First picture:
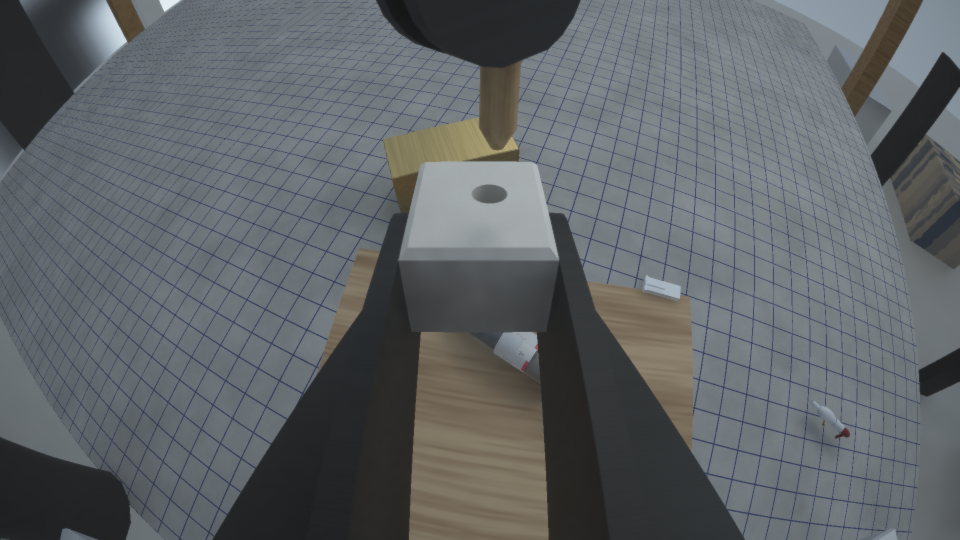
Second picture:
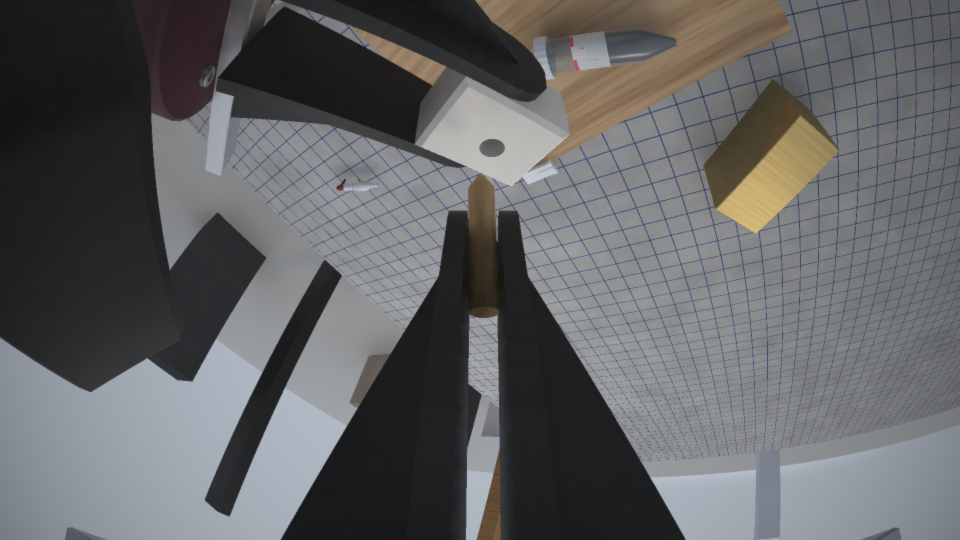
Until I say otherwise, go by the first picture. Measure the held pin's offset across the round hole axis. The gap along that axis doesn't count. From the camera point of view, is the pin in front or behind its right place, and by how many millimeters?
In front, 2 mm
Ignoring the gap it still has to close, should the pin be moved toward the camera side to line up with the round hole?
No
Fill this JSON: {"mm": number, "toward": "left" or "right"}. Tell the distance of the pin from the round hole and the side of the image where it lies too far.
{"mm": 1, "toward": "right"}
